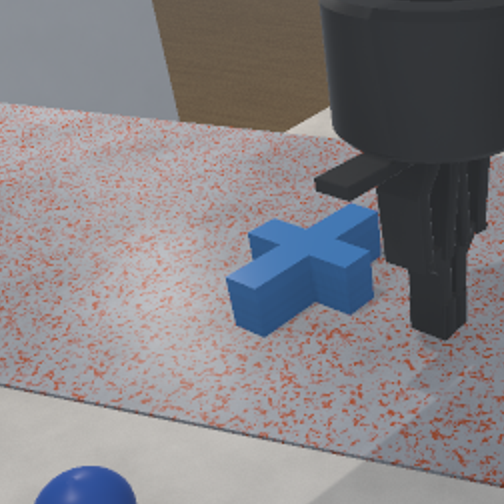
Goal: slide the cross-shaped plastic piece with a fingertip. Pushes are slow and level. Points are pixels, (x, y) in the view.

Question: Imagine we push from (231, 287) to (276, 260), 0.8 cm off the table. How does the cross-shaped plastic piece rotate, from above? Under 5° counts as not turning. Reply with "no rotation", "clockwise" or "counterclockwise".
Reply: clockwise

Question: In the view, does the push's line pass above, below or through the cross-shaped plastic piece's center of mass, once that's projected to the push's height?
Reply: Above it

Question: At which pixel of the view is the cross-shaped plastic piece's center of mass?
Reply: (310, 265)

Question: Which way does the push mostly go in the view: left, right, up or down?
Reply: right
